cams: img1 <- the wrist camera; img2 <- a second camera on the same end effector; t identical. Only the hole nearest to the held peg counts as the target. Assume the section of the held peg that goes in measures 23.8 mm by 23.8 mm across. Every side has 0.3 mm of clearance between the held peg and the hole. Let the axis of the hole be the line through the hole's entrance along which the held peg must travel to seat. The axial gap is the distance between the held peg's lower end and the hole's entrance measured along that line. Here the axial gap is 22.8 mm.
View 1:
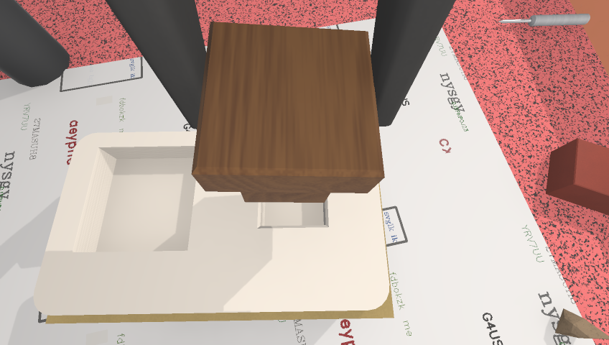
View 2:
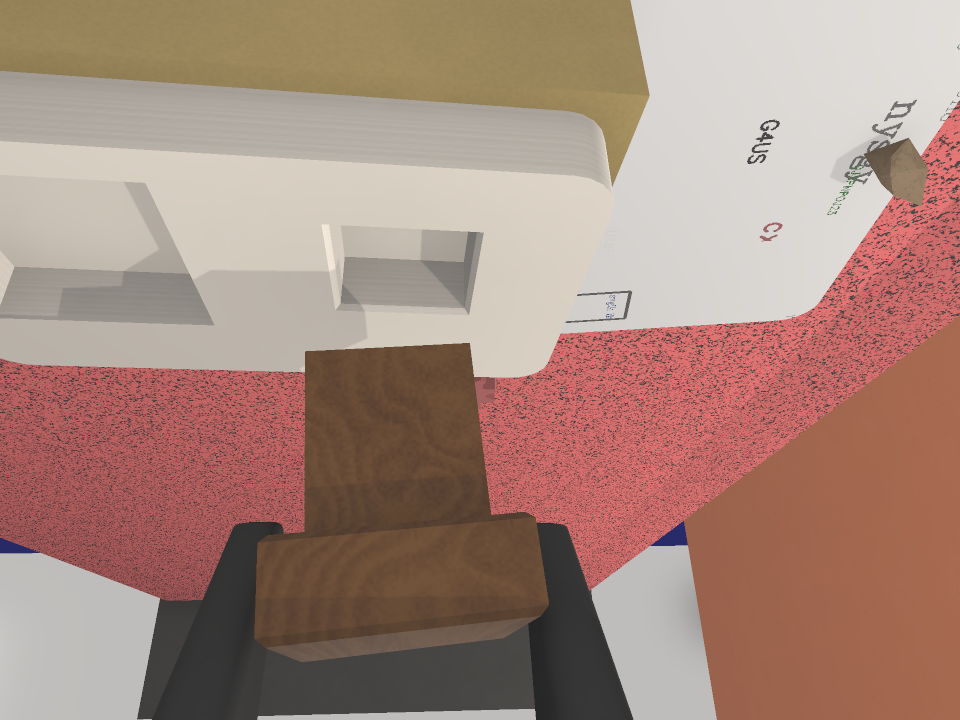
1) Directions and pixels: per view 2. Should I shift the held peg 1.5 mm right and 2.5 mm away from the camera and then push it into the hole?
Not yet. Tilt the held peg's tail end 5 degrees left, pivoting on its tip. Then make that move, and guide it straight in.
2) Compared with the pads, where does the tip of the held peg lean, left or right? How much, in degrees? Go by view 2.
5 degrees left
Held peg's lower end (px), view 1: (285, 165)
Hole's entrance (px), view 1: (292, 193)
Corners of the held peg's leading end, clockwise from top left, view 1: (248, 130), (321, 132), (324, 202), (244, 202)
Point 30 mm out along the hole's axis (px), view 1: (288, 164)
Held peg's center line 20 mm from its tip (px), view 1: (287, 136)
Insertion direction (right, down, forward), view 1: [0.00, 0.34, 0.94]
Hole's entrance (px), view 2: (403, 274)
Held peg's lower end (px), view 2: (389, 381)
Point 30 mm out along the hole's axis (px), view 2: (397, 429)
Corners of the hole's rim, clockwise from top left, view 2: (328, 228), (477, 235), (464, 312), (340, 307)
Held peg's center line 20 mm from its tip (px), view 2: (397, 503)
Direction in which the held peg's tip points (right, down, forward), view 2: [-0.12, -0.89, 0.44]
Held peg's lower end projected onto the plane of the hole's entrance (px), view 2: (395, 266)
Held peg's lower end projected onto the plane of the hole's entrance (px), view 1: (289, 186)
